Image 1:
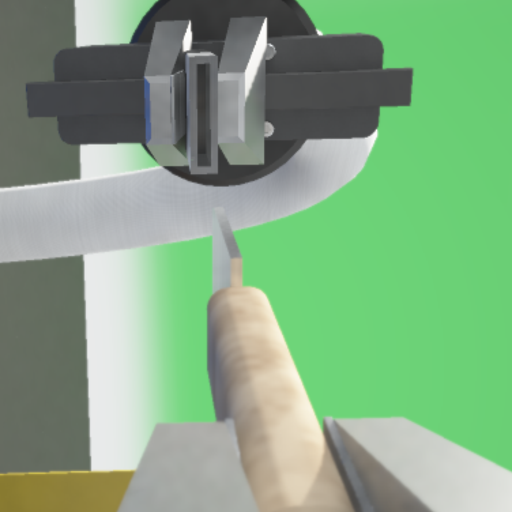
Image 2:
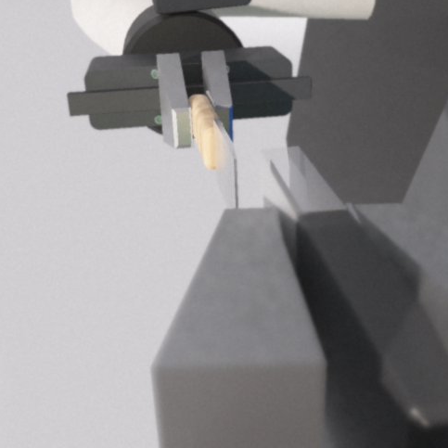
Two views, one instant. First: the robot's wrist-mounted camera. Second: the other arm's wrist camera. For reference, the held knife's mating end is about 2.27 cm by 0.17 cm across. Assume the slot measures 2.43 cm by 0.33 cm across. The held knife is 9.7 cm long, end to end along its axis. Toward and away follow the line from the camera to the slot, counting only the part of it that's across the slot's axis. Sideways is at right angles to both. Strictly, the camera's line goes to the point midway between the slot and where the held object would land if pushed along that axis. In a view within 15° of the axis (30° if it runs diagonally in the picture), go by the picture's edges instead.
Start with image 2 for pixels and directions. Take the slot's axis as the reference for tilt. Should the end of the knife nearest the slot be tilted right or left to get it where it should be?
left
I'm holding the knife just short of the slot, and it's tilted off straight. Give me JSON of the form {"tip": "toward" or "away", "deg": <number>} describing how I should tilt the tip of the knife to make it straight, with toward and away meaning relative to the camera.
{"tip": "away", "deg": 2}
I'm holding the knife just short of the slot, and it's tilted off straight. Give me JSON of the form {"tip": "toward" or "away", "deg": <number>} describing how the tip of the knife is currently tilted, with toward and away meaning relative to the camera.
{"tip": "toward", "deg": 2}
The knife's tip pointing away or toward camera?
toward
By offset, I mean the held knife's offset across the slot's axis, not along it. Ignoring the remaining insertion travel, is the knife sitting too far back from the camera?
Yes.
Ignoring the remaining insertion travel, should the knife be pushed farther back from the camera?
No.
